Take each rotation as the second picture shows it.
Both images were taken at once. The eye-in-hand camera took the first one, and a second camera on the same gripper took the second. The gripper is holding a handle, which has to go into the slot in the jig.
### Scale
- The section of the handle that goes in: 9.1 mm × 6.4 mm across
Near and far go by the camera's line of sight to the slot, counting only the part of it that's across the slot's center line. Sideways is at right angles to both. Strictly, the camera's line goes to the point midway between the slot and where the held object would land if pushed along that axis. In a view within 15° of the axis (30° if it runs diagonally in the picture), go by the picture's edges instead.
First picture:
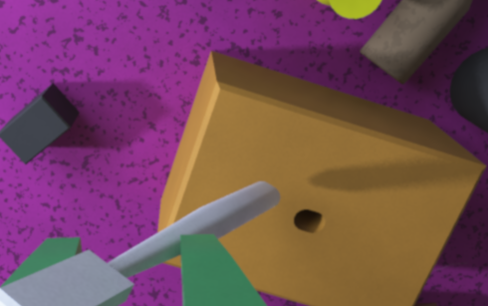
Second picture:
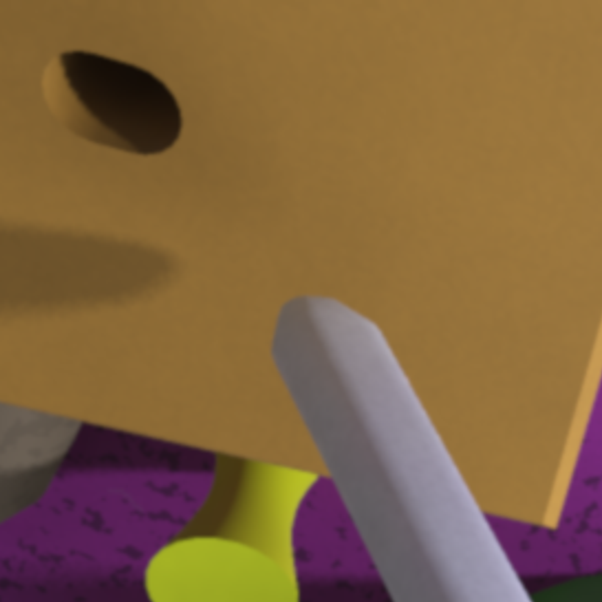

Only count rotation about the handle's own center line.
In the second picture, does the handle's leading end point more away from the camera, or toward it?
Away
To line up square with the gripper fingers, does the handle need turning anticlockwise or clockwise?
Anticlockwise
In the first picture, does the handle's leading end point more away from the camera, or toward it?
Away
